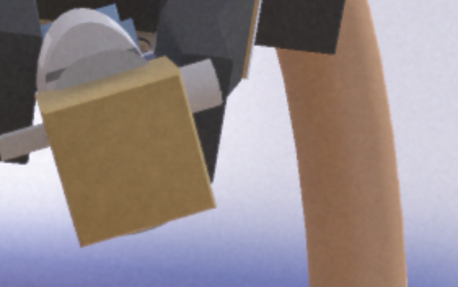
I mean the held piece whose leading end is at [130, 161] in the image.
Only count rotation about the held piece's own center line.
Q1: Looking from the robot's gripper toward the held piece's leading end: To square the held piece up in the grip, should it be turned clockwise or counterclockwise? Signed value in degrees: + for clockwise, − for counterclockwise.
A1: -23
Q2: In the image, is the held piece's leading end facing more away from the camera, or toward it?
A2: Toward
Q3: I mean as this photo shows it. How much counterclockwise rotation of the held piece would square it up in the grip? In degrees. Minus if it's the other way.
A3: -23
